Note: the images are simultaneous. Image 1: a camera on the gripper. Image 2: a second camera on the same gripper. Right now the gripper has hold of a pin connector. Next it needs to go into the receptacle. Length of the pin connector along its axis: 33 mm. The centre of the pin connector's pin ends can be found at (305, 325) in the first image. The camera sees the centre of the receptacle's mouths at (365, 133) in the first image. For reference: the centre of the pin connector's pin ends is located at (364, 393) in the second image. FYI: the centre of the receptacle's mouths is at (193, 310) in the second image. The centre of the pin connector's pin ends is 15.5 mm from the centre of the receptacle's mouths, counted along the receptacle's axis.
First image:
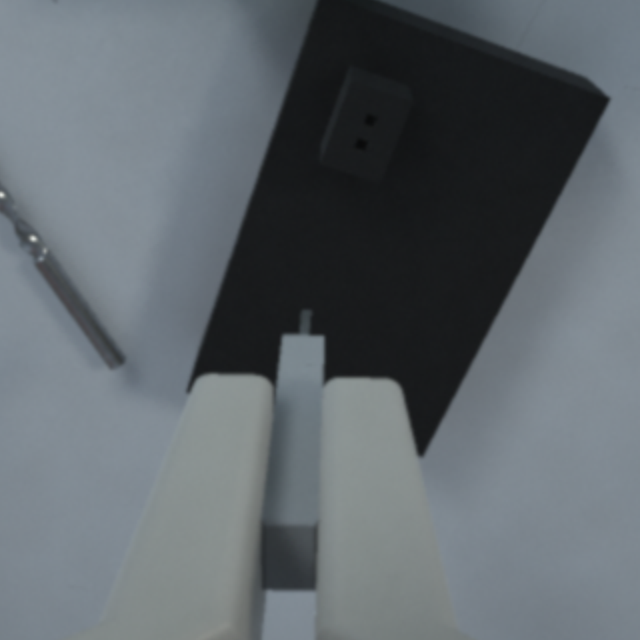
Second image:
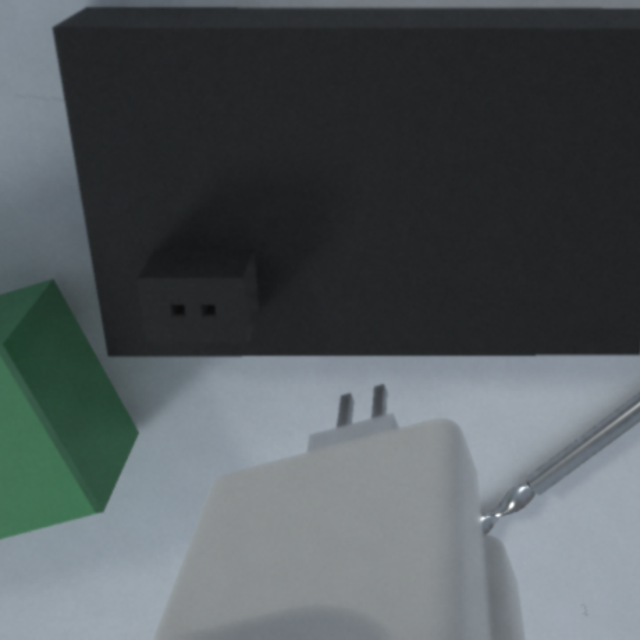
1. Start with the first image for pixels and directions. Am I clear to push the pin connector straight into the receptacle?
No. Roll the pin connector 18 degrees clockwise, as seen from its back end. Shift the pin connector 7.3 mm to the right and 19.0 mm nearer to the camera. Then push it straight in.
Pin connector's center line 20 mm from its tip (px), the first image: (297, 444)
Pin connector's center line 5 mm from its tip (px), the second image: (361, 424)
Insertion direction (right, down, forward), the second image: [-0.01, -0.41, 0.91]
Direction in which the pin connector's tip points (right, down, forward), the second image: [-0.01, -0.41, 0.91]
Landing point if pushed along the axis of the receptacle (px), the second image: (371, 315)
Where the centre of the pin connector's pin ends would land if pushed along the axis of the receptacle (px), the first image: (310, 262)
